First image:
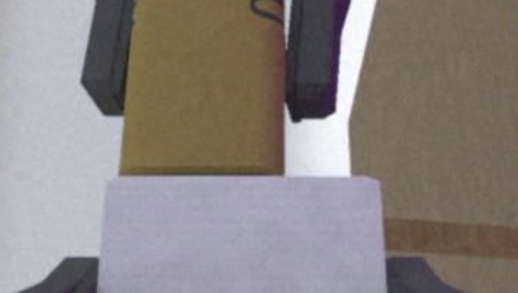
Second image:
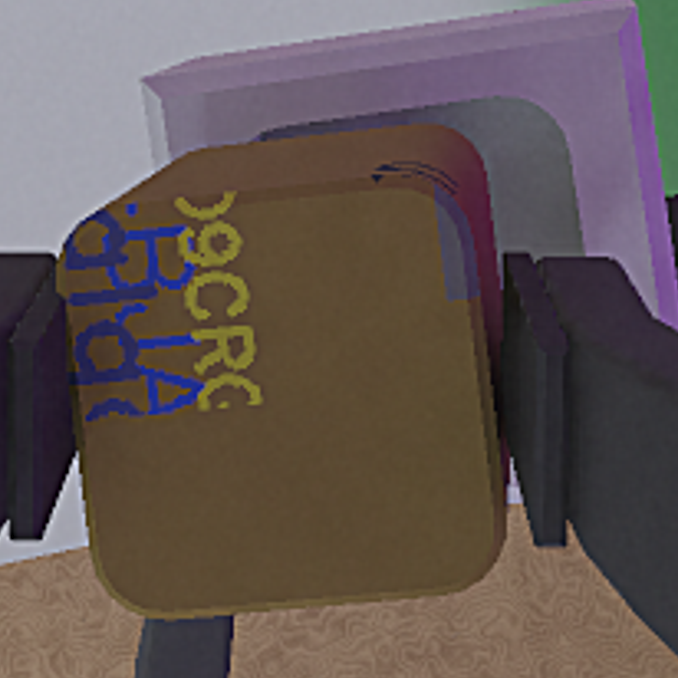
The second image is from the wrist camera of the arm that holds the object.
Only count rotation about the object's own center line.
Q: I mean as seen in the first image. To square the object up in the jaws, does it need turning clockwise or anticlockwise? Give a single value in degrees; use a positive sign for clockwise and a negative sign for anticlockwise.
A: -7
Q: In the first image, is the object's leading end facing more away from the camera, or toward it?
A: toward
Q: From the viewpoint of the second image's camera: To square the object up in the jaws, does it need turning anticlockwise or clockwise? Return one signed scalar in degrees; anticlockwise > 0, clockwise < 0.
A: -7
